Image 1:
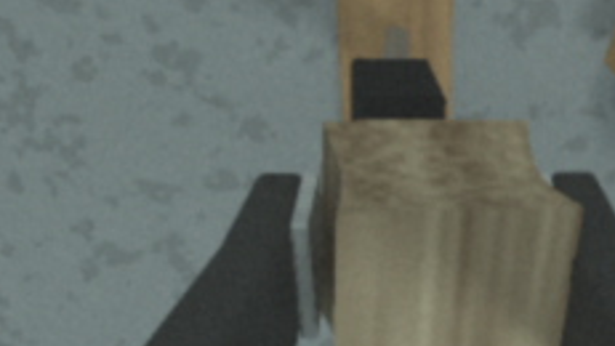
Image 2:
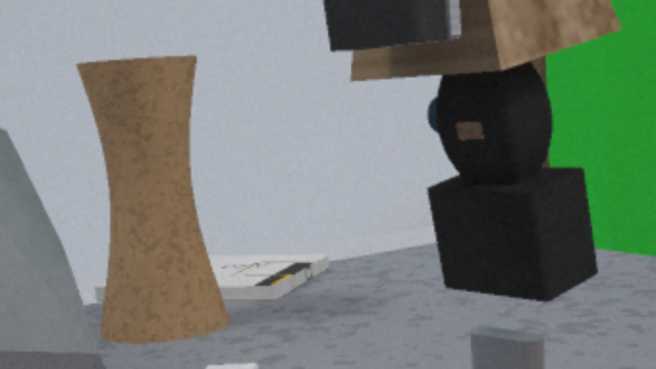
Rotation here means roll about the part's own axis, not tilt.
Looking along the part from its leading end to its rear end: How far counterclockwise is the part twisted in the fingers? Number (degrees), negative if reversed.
4
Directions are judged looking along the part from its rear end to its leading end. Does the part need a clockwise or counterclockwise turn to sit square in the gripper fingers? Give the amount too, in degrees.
counterclockwise, 4°
